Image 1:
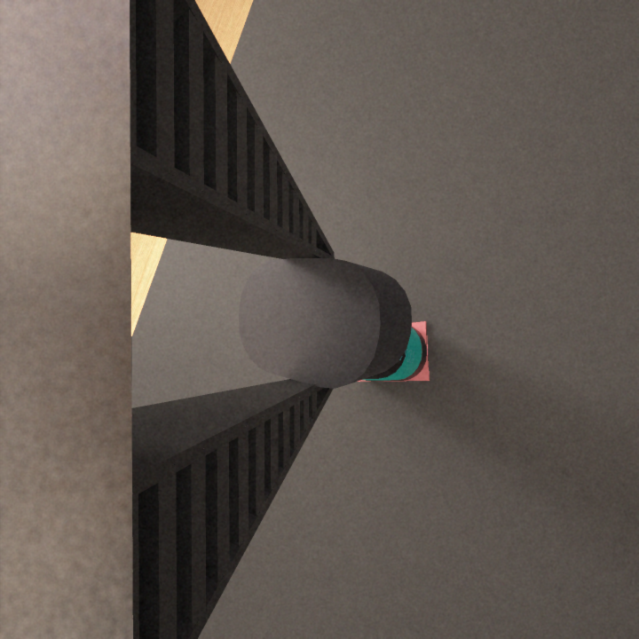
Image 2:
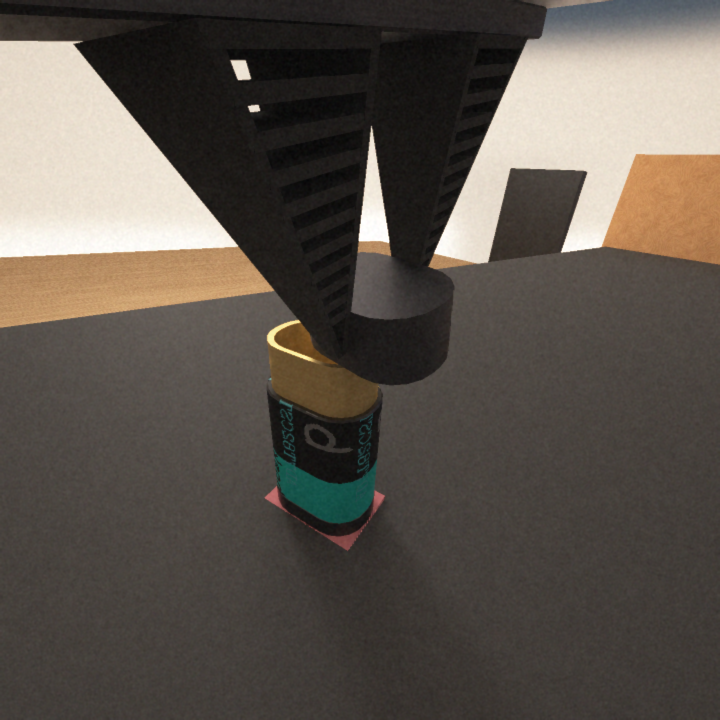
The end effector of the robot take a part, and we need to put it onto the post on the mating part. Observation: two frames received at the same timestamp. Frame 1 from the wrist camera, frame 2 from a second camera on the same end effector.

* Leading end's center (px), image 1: [340, 319]
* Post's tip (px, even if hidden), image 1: [300, 331]
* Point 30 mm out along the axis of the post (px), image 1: [229, 314]
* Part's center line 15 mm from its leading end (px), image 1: [309, 319]
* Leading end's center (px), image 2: [376, 341]
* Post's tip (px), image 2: [323, 340]
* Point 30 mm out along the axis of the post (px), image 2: [322, 245]
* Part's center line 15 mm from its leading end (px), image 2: [373, 296]
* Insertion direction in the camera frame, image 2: [-0.04, 0.86, 0.50]
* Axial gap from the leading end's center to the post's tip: 4.9 mm
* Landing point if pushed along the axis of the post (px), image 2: [375, 356]
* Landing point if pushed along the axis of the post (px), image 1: [348, 322]
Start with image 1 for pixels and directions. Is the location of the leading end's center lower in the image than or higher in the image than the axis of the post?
Higher
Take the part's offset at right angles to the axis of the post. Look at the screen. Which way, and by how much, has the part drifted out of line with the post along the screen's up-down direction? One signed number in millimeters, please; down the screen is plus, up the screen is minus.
-7.3 mm
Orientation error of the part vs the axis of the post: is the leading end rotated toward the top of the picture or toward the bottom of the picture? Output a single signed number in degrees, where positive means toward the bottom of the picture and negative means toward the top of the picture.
-11
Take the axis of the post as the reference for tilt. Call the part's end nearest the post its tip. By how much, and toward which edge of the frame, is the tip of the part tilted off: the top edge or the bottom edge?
11° toward the top edge
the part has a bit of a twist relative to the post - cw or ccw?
cw
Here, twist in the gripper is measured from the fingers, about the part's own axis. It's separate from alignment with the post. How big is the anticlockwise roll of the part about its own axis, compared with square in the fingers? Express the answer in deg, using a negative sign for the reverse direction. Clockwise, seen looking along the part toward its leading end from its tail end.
-6
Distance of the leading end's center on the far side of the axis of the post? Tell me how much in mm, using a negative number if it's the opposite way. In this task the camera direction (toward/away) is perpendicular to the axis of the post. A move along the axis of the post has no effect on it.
-17.2
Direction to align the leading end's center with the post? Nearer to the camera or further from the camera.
Further
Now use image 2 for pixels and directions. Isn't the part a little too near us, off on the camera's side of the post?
Yes
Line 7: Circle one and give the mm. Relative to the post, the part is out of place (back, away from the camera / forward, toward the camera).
Forward, toward the camera, 9.0 mm
